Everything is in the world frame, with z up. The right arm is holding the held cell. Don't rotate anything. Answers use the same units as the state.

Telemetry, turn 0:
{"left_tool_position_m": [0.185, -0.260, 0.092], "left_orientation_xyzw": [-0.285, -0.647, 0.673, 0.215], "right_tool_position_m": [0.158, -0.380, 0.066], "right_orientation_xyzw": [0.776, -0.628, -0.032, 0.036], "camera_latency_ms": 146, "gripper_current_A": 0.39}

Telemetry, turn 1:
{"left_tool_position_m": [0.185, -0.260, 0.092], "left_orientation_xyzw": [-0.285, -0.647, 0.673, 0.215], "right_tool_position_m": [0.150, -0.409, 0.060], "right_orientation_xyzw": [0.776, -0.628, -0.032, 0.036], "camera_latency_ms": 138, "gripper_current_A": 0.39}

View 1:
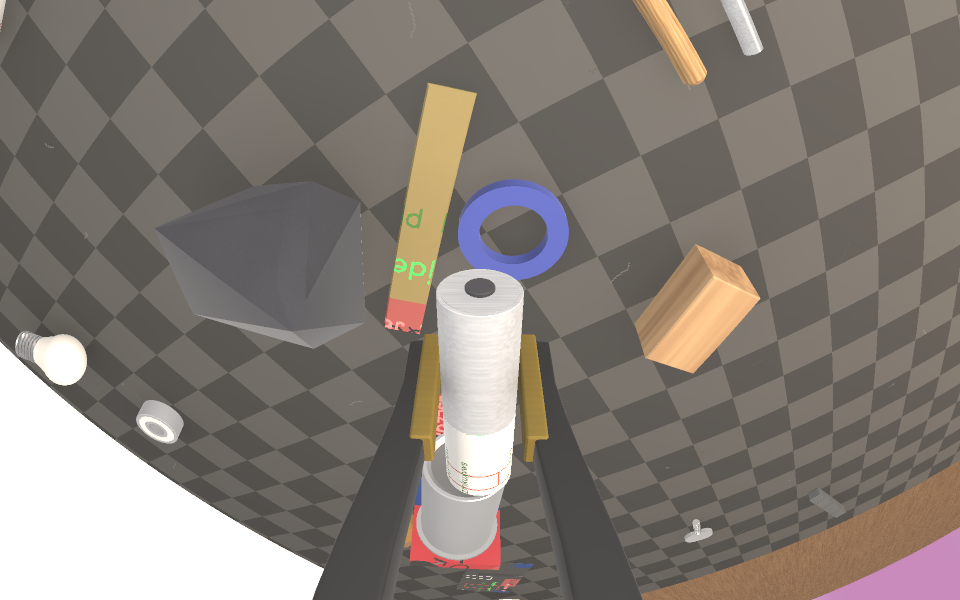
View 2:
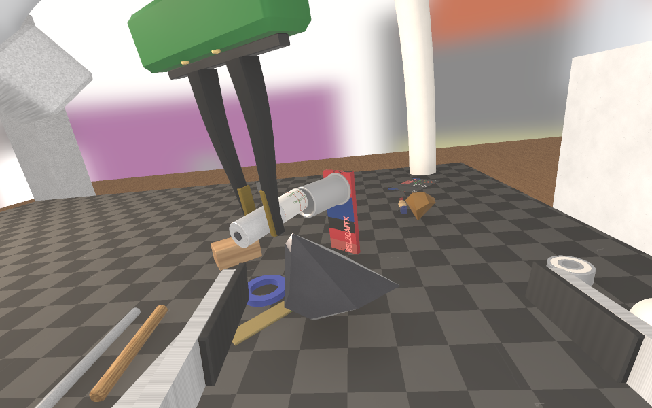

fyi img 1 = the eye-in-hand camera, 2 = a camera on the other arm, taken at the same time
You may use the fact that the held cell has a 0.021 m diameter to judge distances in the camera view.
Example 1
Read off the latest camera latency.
138 ms

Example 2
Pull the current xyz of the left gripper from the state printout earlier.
[0.185, -0.260, 0.092]

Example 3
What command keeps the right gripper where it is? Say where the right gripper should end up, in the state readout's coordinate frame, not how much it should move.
[0.150, -0.409, 0.060]
